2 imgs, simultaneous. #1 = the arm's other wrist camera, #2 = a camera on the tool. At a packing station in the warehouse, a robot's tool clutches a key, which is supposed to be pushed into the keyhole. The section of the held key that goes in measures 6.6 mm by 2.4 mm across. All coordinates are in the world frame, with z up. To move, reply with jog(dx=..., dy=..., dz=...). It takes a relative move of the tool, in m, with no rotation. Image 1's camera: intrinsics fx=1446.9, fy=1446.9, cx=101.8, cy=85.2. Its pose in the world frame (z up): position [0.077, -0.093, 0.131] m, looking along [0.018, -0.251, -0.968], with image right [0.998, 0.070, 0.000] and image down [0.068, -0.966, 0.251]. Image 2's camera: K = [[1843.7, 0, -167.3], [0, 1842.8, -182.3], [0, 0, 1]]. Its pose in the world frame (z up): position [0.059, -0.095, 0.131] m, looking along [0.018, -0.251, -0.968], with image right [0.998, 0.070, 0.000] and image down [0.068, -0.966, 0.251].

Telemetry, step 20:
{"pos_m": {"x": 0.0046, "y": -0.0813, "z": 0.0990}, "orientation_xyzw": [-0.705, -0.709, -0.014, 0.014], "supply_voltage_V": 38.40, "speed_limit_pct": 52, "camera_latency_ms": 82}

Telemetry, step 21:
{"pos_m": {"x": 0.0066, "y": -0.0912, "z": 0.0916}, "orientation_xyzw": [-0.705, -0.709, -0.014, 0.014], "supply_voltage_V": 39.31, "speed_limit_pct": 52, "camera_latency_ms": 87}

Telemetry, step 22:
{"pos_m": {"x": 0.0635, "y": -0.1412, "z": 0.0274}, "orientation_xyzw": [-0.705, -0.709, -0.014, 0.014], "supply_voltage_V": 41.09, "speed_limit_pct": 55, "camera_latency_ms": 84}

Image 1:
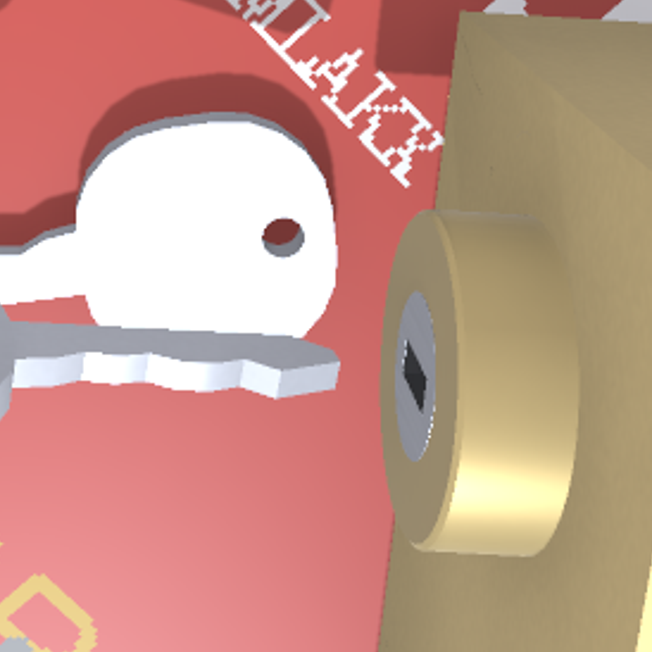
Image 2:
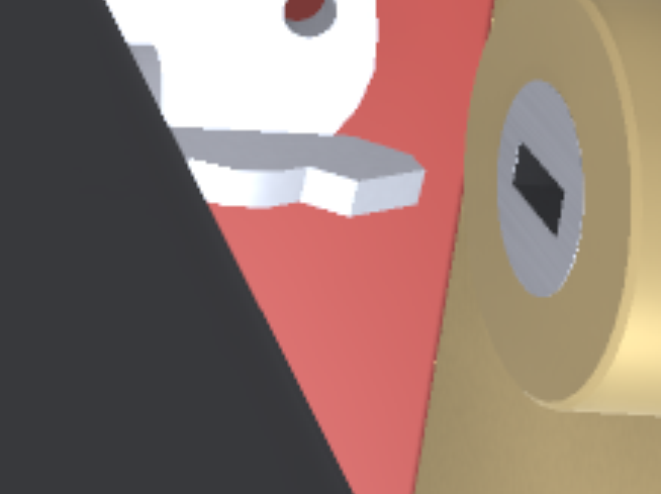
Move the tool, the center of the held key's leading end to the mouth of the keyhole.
jog(dx=0.0046, dy=0.0034, dz=0.0075)

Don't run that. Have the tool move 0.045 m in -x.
jog(dx=-0.0450, dy=0.0000, dz=0.0000)

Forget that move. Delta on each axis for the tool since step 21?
{"x": 0.0569, "y": -0.0500, "z": -0.0642}
